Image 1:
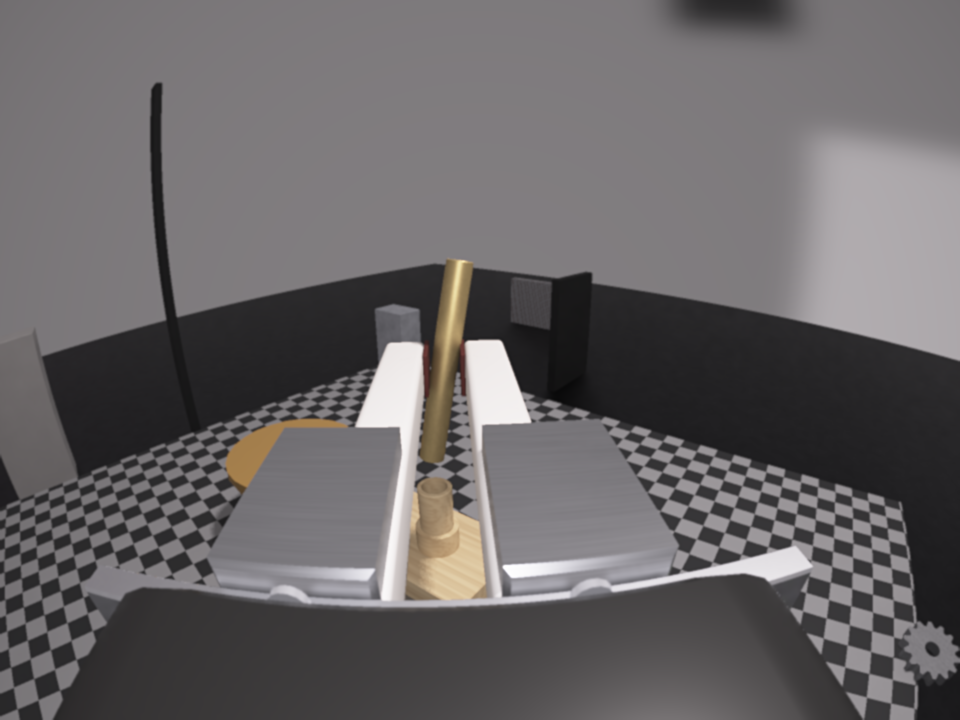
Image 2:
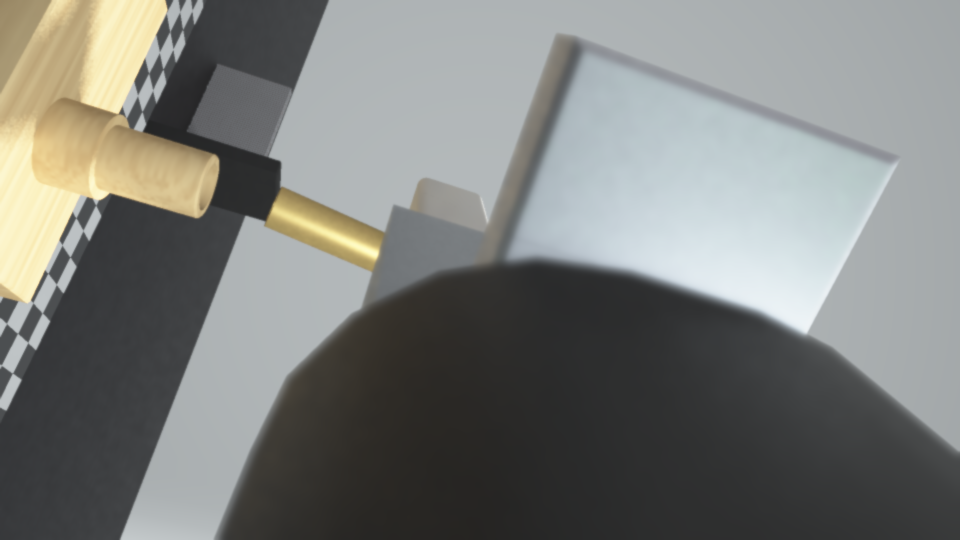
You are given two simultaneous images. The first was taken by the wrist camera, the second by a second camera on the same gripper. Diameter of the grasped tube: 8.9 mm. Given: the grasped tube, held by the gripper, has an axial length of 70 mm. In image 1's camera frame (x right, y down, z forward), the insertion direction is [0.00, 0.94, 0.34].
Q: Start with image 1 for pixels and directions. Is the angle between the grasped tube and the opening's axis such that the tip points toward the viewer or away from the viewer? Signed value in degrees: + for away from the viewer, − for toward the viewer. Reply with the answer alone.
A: -6
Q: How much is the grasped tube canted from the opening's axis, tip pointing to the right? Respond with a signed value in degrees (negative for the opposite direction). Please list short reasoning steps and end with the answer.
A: Tip at [431, 457]
50 mm back along its center line: [451, 319]
If it were straight, that would be at [425, 321]
The difference has a component of 26.6 px to the right
At about 3.08 px/mm, that's 26.6 / 3.08 = 8.6 mm
Its back end leans asin(8.6 / 50) = 10° that way, so its tip points to the left
Answer: -10
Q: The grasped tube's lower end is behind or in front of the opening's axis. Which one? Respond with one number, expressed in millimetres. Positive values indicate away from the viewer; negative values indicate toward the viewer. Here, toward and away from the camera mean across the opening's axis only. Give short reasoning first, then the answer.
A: Image 1: tip at [431, 457], opening at [434, 486]
Image 2: tip at [272, 206], opening at [208, 187]
Let g be the gap along the axis, d the offset away from image 1's camera, and s the offset to the right in image 1
s ≈ -0.2 mm
In image 1 it looks 10.5 mm out along the axis: 0.82 g + 0.58 d = 10.5
In image 2 it looks 12.7 mm out along the axis: 0.98 g + 0.2 d + 0.08 s = 12.7
Solving: g = 13.0 mm, d = -0.3 mm
Answer: -0.3
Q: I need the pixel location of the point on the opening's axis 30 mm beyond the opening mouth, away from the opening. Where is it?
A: [430, 415]
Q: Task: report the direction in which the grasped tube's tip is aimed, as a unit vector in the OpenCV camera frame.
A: [-0.16, 0.96, 0.22]
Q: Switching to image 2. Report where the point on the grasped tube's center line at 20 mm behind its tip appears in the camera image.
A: [362, 245]
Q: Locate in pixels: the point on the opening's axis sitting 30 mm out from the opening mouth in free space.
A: [353, 230]
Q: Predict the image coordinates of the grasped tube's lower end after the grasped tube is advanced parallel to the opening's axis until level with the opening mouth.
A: [208, 186]
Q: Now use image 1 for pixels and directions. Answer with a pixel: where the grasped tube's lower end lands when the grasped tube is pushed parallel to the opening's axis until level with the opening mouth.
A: [433, 486]
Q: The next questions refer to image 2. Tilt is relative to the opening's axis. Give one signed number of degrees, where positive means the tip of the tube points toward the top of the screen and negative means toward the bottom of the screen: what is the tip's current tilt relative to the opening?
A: 7
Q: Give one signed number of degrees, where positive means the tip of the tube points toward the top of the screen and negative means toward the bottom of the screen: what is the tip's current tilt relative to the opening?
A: 7
